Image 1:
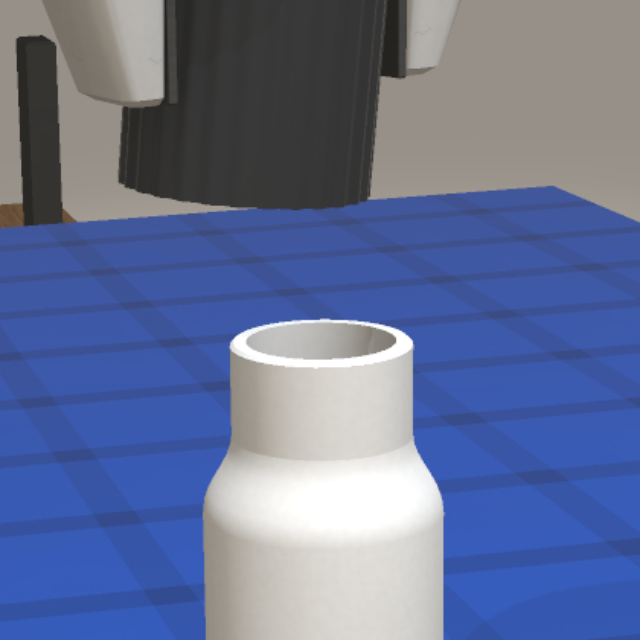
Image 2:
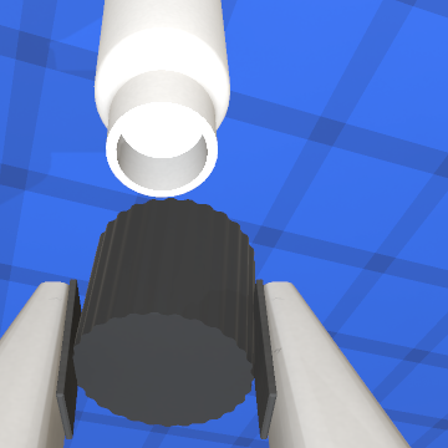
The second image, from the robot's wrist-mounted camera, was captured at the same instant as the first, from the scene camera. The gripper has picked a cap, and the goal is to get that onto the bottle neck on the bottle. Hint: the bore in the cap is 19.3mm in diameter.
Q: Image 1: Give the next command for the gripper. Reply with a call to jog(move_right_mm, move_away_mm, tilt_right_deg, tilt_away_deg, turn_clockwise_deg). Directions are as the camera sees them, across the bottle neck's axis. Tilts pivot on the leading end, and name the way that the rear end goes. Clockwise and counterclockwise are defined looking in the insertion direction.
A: jog(7.4, -7.4, -5, -2, 0)
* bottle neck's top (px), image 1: (320, 340)
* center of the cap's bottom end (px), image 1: (243, 187)
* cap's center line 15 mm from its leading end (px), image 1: (254, 35)
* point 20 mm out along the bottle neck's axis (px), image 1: (318, 135)
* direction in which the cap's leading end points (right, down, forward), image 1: [-0.05, 0.97, 0.24]
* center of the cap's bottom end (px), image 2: (175, 262)
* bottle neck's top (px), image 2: (161, 154)
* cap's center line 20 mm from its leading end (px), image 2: (163, 360)
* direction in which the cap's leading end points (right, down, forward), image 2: [0.09, -0.76, 0.64]
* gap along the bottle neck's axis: 13.9 mm
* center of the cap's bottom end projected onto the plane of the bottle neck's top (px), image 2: (174, 205)
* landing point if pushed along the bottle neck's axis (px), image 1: (245, 323)
